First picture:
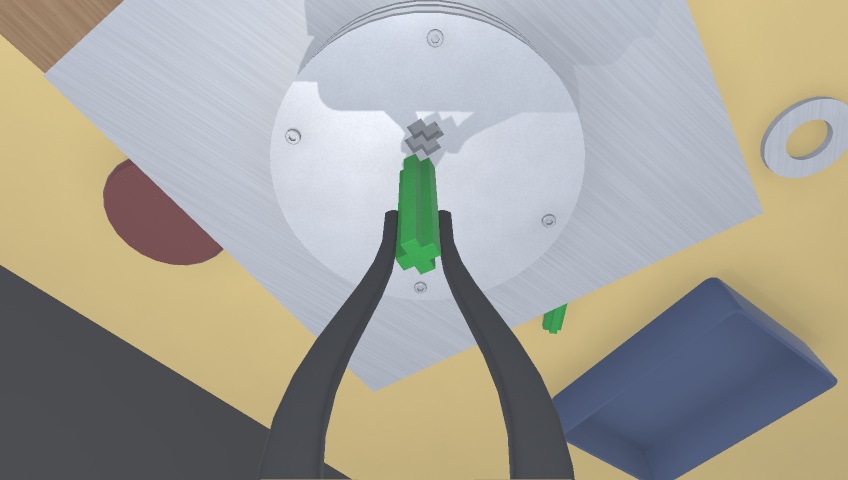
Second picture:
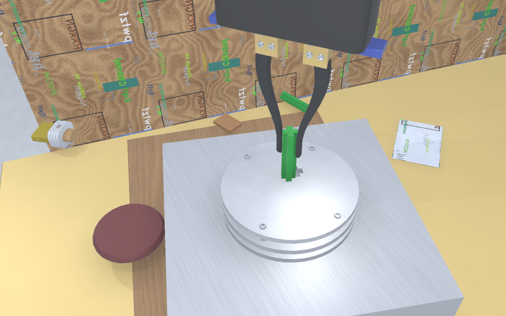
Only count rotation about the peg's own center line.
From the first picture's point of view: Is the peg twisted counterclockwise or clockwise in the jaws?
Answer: Counterclockwise
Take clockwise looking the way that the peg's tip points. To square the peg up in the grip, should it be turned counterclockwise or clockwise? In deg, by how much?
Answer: Clockwise, 27.5 deg
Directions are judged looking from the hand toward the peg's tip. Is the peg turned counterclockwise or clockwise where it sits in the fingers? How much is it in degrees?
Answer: Counterclockwise, 27.5 deg
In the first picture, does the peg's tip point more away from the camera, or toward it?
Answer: Away
